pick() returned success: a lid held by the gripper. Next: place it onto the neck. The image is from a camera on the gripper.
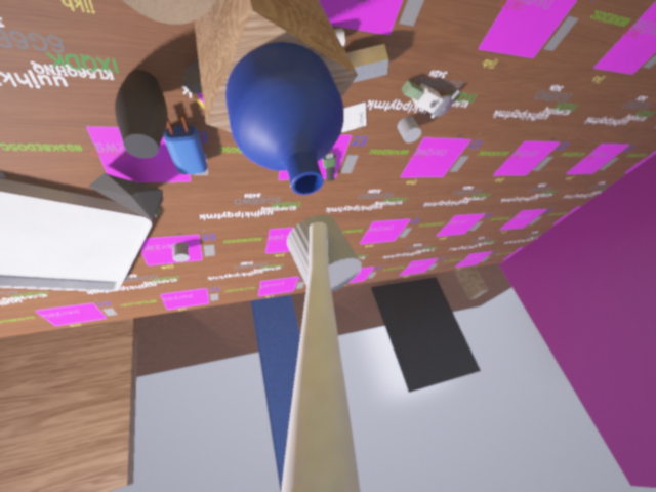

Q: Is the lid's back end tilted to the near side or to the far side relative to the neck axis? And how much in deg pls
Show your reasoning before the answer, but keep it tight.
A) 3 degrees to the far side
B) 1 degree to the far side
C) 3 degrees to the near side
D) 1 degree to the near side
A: Leading end at (312, 234)
20 mm back along its center line: (335, 277)
If it were straight, that would be at (326, 282)
The difference has a component of 1.4 px to the near side
At about 1.14 px/mm, that's 1.4 / 1.14 = 1.2 mm
Its back end leans asin(1.2 / 20) = 3° that way, so its leading end points to the far side
So: C
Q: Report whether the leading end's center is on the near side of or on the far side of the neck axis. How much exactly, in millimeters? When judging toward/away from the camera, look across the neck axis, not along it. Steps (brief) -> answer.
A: Leading end at (312, 234), neck at (307, 184)
Gap along the axis ≈ 25.5 mm
Pushed straight on, it lands at (297, 183)
Its miss has a component of 4.1 px to the near side
Scale that way ≈ 1.61 px/mm
Offset = 4.1 / 1.61 = 2.5 mm
So: near side, 2.5 mm
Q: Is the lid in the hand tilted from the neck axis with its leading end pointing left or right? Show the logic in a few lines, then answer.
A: Leading end at (312, 234)
20 mm back along its center line: (335, 277)
If it were straight, that would be at (326, 282)
The difference has a component of 10.6 px right
At about 2.95 px/mm, that's 10.6 / 2.95 = 3.6 mm
Its back end leans asin(3.6 / 20) = 10° that way, so its leading end points left
So: left
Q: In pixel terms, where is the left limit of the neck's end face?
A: (291, 189)
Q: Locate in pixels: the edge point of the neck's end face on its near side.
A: (304, 173)
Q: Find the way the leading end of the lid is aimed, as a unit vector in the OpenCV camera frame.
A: [-0.42, -0.74, 0.52]
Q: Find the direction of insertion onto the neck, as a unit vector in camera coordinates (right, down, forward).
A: [-0.26, -0.84, 0.48]
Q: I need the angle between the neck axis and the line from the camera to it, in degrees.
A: 50 degrees
